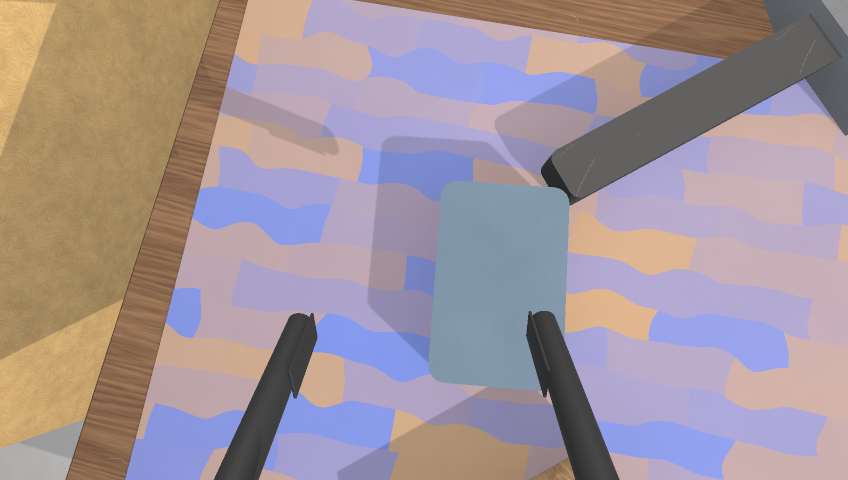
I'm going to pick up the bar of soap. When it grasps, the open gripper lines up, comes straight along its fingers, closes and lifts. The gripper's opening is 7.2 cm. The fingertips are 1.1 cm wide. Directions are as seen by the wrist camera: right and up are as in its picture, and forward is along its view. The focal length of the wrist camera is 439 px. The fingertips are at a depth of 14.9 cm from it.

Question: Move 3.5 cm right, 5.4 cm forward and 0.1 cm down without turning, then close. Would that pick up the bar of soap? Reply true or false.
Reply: true

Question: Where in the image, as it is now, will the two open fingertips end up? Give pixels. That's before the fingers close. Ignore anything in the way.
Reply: (419, 304) and (576, 302)

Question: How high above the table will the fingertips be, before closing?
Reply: 2.4 cm
